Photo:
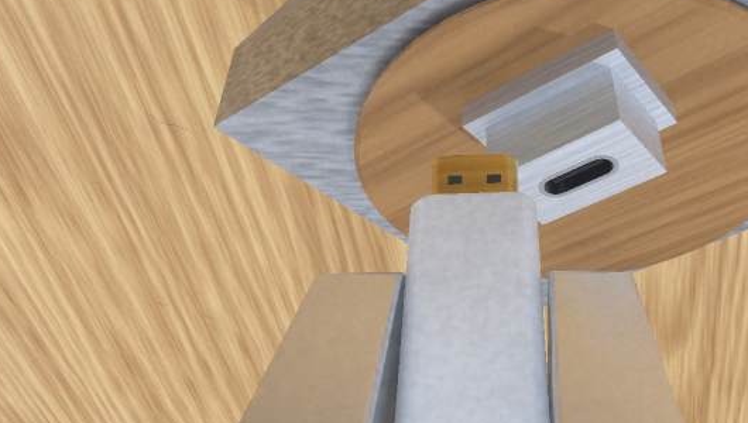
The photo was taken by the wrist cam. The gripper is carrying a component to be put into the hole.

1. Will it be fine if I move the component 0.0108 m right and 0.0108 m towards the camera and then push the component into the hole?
No. That move goes the wrong way. Tilt the component's rear end 3 deg away from the camera, pivoting on its leading end. Turn it 35 deg counterclockwise, as seen from its rear end. Move the component 0.0108 m right and 0.0108 m away from the camera. Then guide it straight in.
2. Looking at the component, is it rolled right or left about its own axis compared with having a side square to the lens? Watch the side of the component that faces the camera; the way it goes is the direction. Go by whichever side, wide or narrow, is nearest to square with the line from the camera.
Left
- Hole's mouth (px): x=578, y=176
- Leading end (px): x=475, y=161
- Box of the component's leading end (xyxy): [433, 152, 517, 170]
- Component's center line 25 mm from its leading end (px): x=474, y=406
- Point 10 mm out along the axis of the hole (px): x=587, y=250
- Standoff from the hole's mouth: 0.0052 m
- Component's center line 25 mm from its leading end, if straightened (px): x=479, y=411
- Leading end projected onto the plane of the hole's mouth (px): x=474, y=121
